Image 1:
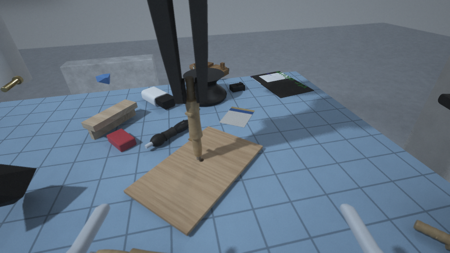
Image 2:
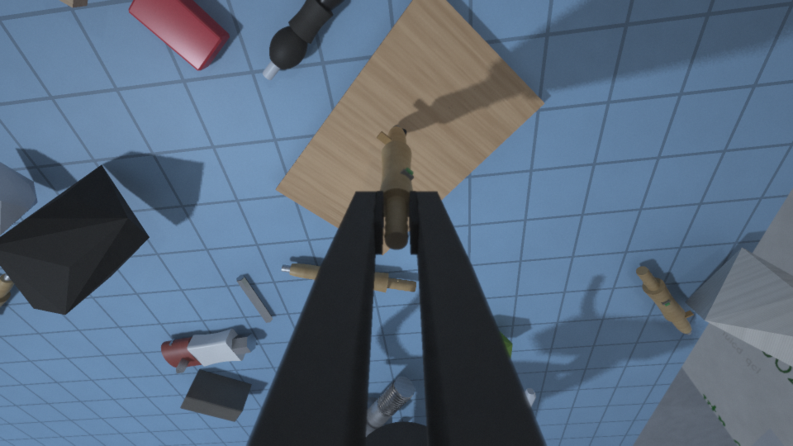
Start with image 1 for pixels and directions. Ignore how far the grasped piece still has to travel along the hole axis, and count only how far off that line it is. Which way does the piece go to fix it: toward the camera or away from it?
Toward the camera, 1.9 mm.
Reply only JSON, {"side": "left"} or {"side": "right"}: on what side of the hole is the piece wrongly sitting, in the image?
{"side": "left"}
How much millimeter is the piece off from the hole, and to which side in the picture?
2.2 mm to the left
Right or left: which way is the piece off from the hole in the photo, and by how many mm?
Left, 2.2 mm
